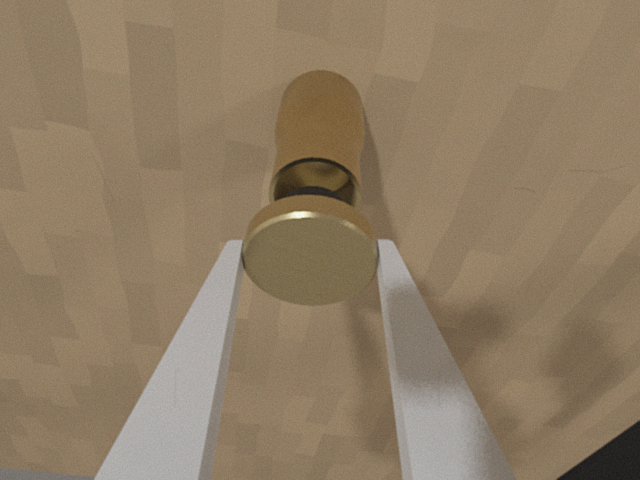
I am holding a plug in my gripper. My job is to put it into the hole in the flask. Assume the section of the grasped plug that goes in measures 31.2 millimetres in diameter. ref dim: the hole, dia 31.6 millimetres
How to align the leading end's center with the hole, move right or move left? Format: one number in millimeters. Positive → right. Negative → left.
0.2
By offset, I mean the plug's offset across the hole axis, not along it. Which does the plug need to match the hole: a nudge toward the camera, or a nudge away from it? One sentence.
It needs a nudge away from the camera.
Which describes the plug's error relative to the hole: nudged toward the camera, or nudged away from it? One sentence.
It's nudged toward the camera.
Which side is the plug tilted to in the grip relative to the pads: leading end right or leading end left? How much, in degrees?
right, 2°
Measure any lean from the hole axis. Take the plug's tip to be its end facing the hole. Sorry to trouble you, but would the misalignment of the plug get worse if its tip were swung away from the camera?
No
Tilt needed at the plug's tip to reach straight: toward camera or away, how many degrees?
Away, 3°
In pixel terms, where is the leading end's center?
(313, 212)
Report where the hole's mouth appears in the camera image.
(315, 198)
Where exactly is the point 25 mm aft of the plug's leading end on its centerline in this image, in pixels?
(309, 263)
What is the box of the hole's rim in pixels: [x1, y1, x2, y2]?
[273, 162, 356, 229]
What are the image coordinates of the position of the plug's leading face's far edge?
(311, 236)
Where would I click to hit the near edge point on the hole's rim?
(317, 162)
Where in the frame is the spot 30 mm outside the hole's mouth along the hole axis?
(311, 251)
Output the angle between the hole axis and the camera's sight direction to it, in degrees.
36°
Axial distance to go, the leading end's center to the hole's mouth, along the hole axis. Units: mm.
10.1 mm
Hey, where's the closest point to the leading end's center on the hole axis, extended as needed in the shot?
(313, 214)
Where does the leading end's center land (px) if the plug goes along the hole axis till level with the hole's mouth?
(314, 196)
